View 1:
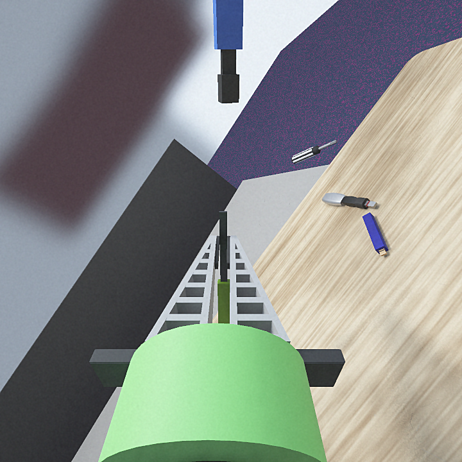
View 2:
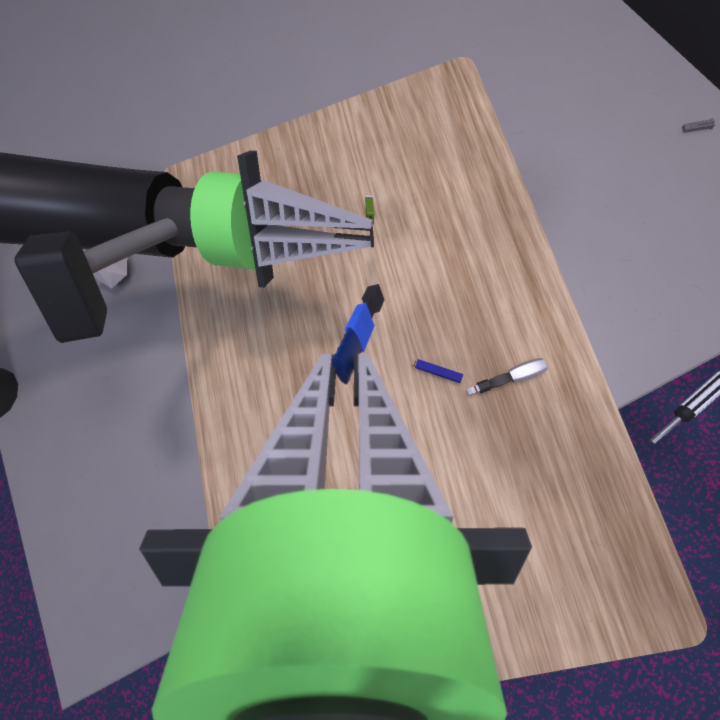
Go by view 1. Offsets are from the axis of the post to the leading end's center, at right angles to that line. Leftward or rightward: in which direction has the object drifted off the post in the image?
Rightward
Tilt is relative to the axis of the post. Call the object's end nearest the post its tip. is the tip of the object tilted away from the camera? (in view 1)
yes
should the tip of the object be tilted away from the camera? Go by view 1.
no
